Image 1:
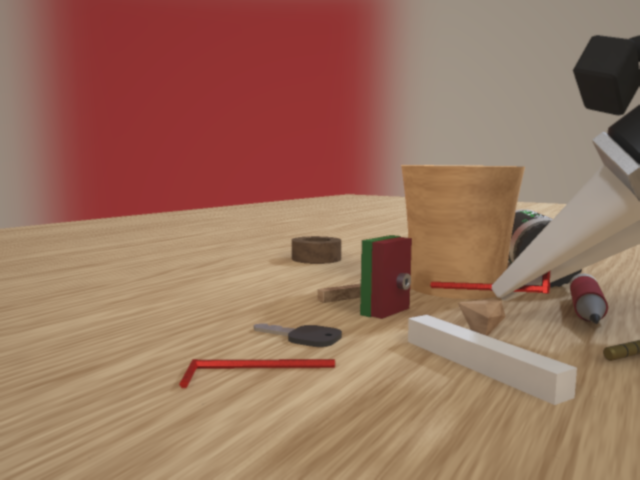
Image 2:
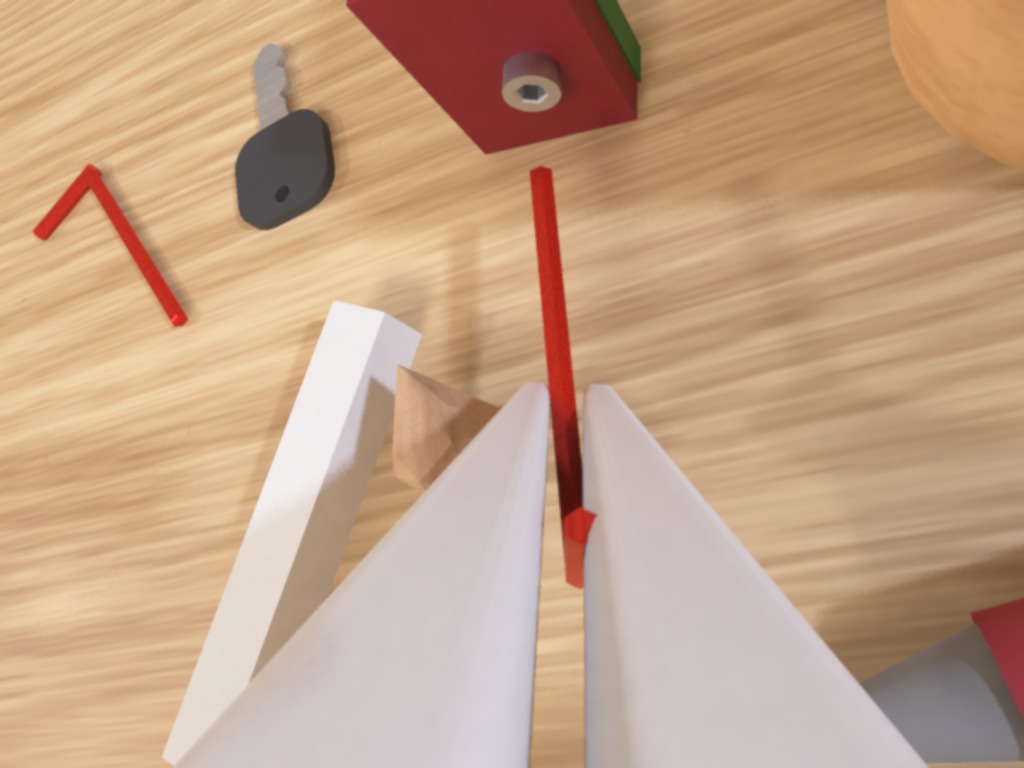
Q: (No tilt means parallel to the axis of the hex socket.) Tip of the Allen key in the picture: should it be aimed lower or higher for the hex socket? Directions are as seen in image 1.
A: higher

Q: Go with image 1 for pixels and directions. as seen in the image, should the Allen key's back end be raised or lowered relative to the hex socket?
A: it should be lowered.

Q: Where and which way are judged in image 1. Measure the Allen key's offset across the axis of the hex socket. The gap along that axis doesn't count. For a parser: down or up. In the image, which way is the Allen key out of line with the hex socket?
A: up

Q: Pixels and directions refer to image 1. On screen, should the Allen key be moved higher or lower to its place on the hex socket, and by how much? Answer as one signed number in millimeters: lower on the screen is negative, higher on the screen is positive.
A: -0.6 mm

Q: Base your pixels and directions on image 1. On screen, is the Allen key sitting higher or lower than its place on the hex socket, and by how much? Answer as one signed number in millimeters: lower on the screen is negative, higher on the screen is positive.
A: +0.6 mm

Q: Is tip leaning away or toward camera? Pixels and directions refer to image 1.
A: toward

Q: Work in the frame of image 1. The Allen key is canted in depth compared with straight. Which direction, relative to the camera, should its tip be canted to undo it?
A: Away from the camera

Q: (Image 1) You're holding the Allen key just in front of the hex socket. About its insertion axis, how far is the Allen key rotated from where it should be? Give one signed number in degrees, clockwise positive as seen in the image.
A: +23°

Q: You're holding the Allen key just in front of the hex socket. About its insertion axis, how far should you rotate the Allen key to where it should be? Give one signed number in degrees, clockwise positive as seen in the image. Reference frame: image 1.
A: -23°

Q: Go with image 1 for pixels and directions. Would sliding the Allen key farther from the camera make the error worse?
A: Yes
